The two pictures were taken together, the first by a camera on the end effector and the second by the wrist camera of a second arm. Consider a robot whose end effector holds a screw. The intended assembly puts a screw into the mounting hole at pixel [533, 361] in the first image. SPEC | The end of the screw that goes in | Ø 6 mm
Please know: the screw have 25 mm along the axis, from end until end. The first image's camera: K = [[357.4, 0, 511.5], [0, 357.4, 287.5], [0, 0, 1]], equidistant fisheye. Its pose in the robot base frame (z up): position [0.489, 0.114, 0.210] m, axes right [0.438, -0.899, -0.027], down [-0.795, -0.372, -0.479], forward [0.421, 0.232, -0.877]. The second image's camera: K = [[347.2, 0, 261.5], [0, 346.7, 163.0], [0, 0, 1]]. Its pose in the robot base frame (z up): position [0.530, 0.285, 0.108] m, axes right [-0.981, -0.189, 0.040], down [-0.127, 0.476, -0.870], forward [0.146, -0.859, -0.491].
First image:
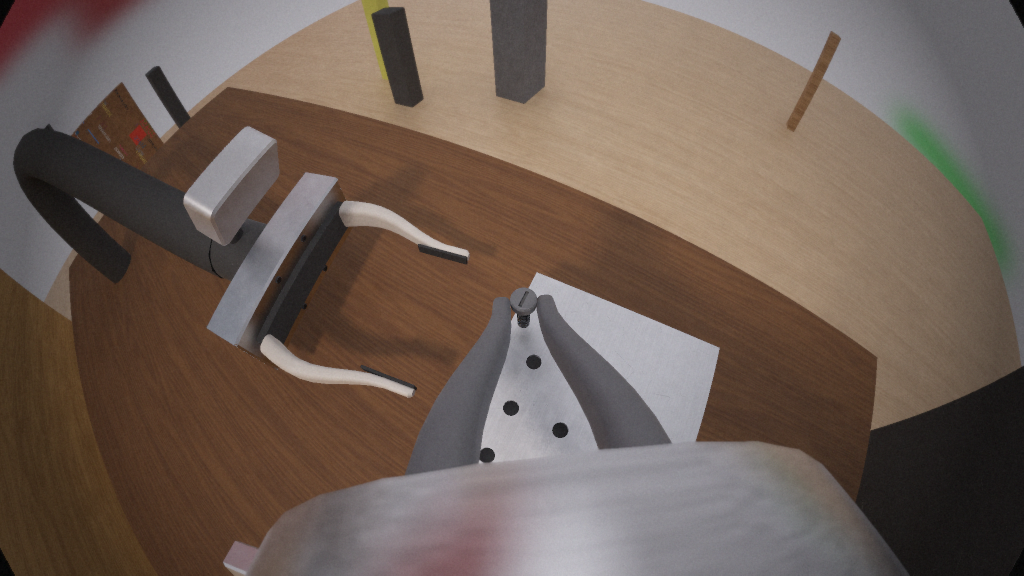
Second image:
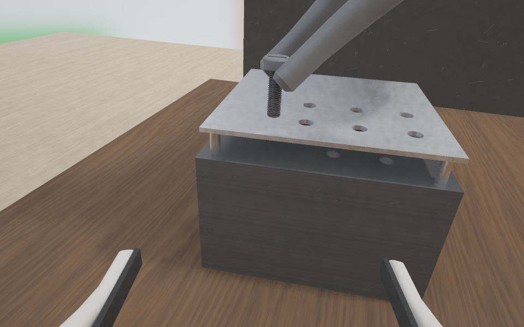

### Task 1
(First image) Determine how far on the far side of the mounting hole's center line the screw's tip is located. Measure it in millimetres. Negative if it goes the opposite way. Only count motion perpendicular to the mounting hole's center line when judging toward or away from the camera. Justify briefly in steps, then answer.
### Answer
The first image: tip at (523, 322), mounting hole at (533, 361)
The second image: tip at (273, 115), mounting hole at (305, 122)
Let g be the gap along the axis, d the offset away from the first image's camera, and s the offset to the right in the first image
s ≈ -5.8 mm
In the first image it looks 18.3 mm out along the axis: 0.29 g + 0.96 d + 0.06 s = 18.3
In the second image it looks 1.7 mm out along the axis: 0.93 g - 0.13 d + 0.35 s = 1.7
Solving: g = 6.5 mm, d = 17.5 mm
Final answer: 17.5
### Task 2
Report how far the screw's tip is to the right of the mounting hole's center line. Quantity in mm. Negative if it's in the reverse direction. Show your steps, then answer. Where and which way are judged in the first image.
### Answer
Tip at (523, 322), mounting hole at (533, 361)
Gap along the axis ≈ 6.5 mm
Pushed straight in, it lands at (523, 327)
Its miss has a component of 11.8 px to the left
Scale that way ≈ 2.05 px/mm
Offset = 11.8 / 2.05 = 5.8 mm
Final answer: -5.8
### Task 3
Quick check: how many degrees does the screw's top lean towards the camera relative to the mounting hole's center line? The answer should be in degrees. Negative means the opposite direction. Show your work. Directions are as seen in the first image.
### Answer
Tip at (523, 322)
20 mm back along its center line: (523, 304)
If it were straight, that would be at (523, 304)
The difference has a component of 0.0 px further from the camera
At about 2.09 px/mm, that's 0.0 / 2.09 = 0.0 mm
Its top leans asin(0.0 / 20) = 0° that way
Final answer: 0
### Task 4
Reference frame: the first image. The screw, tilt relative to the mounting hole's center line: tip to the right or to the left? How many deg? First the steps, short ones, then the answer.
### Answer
Tip at (523, 322)
20 mm back along its center line: (523, 304)
If it were straight, that would be at (523, 304)
The difference has a component of 0.0 px to the right
At about 2.32 px/mm, that's 0.0 / 2.32 = 0.0 mm
Its top leans asin(0.0 / 20) = 0° that way
Final answer: 0°
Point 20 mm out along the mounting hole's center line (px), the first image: (535, 348)
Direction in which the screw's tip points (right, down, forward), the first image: [0.03, 0.48, 0.88]
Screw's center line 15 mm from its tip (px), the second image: (275, 82)
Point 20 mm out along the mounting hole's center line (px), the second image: (310, 80)
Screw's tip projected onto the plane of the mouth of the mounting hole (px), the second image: (272, 129)
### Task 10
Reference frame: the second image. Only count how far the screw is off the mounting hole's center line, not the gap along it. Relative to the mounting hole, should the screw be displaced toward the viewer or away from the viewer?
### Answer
Away from the viewer
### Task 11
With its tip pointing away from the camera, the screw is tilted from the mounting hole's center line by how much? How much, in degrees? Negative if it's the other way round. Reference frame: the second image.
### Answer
0
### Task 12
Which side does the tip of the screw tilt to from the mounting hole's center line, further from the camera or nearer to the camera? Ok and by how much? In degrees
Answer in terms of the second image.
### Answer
0°
